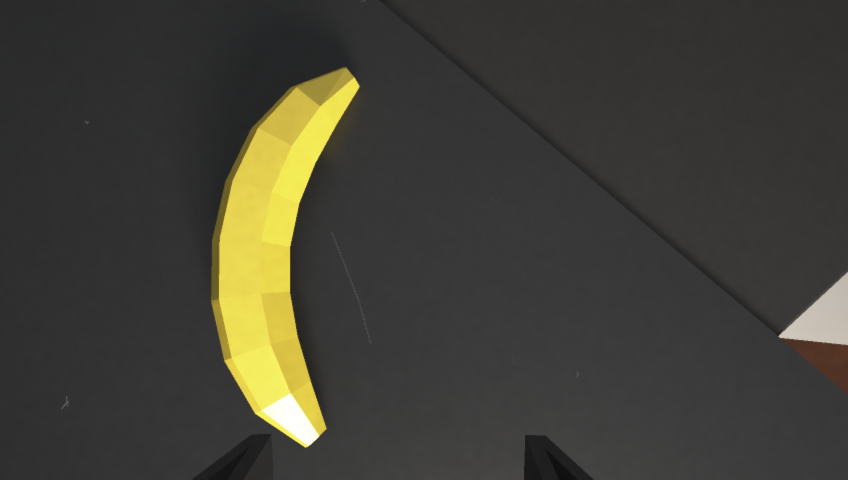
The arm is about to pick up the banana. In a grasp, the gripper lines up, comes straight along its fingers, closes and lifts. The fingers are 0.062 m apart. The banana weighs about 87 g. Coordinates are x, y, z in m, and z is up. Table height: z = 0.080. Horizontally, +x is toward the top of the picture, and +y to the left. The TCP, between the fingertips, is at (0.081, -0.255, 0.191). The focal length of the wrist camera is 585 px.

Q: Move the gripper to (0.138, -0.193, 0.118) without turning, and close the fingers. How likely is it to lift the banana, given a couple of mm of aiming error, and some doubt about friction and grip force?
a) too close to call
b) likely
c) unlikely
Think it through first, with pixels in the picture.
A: Open fingertips: (161, 257) and (324, 258)
Their height above the table: 0.038 m
Way in: clear.
Between the pads: nothing. They close 0.007 m short of it.
Answer: c

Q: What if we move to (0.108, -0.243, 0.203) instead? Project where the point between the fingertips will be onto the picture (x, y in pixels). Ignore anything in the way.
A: (341, 362)

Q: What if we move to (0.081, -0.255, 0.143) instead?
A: (404, 427)

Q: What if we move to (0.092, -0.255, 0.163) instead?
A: (402, 402)

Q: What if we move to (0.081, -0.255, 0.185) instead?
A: (399, 459)

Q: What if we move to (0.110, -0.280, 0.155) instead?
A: (484, 338)

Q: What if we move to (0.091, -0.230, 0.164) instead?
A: (315, 406)
